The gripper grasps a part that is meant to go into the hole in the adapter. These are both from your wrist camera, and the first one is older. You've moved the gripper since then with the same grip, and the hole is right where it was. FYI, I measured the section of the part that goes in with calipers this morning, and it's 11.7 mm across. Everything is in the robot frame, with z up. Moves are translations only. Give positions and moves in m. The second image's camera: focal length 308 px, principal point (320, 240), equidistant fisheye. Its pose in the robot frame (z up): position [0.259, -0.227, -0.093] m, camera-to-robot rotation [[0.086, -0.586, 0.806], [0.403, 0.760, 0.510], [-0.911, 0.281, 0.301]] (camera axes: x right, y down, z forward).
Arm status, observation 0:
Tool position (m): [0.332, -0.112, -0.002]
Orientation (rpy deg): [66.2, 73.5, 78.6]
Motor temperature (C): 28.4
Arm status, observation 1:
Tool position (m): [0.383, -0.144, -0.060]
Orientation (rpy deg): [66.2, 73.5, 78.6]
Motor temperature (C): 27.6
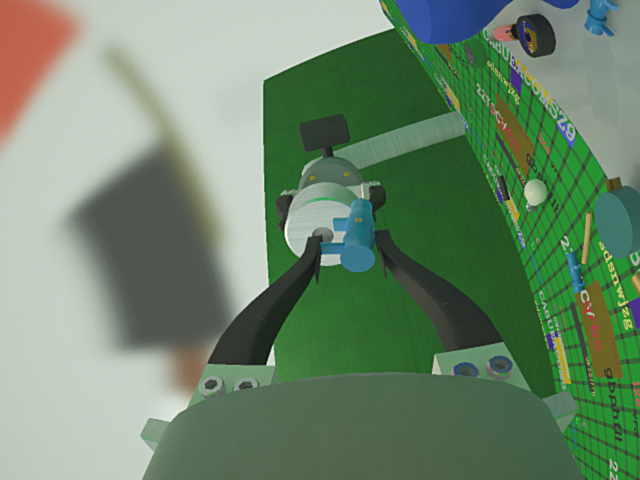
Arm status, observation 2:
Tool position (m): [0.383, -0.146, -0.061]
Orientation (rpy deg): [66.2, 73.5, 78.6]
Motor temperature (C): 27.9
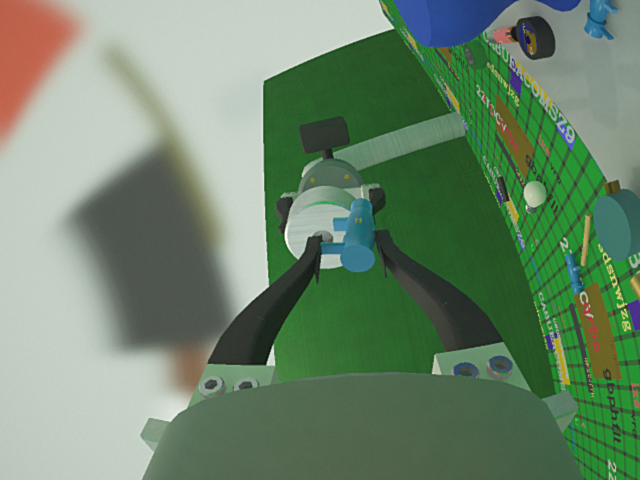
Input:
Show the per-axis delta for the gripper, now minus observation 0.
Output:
[0.051, -0.034, -0.059]
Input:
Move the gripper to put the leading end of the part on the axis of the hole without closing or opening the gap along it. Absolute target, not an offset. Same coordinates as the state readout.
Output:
[0.381, -0.133, -0.032]
